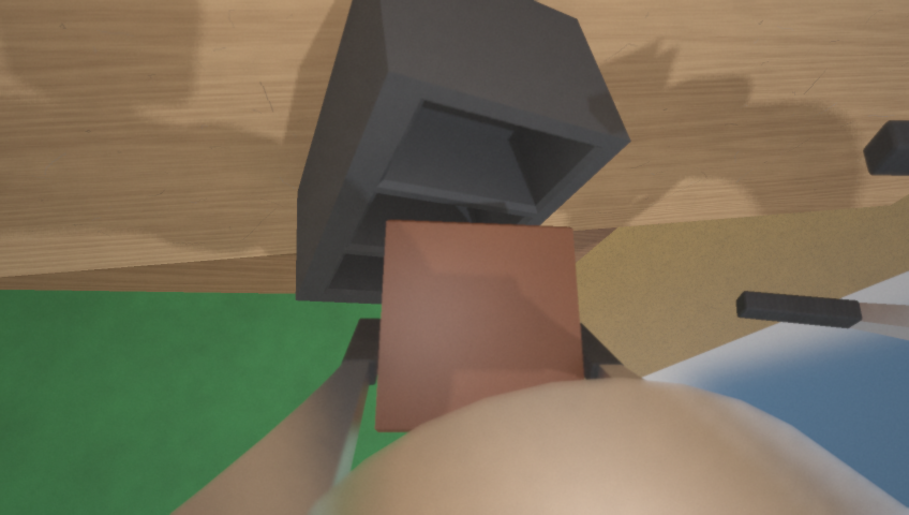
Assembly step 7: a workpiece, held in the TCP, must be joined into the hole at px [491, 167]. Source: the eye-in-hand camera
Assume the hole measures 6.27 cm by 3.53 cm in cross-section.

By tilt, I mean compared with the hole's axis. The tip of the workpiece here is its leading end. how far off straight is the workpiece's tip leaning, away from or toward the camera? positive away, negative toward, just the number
-9°
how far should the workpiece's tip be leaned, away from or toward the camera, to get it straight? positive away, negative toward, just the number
+9°
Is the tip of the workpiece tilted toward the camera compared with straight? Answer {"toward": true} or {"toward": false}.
{"toward": true}
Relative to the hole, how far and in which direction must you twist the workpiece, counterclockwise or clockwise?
Twist it 22° clockwise.
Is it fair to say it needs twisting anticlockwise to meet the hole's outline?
No
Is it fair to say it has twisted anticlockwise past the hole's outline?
Yes
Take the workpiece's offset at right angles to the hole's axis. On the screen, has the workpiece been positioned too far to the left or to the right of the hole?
It has been positioned too far to the left.
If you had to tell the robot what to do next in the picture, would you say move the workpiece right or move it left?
I'd say move it right.
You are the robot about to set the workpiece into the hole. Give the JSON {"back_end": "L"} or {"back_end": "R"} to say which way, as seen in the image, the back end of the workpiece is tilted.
{"back_end": "L"}
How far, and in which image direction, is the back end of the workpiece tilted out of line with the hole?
11° to the left
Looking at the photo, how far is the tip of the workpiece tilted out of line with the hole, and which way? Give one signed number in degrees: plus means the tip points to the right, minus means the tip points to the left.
11°
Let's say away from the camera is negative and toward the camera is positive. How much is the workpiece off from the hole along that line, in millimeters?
-14 mm
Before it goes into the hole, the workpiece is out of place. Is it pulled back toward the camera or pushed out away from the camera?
Pushed out
